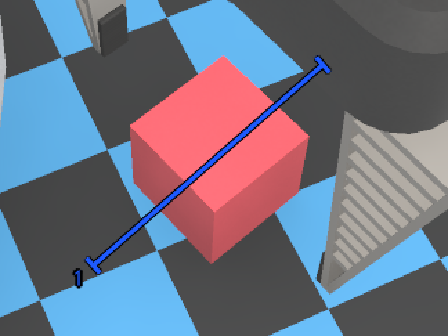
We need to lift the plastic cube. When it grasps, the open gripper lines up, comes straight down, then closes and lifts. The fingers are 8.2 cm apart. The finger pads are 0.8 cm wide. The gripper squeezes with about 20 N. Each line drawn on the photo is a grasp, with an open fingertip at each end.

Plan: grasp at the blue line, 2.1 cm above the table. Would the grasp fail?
No
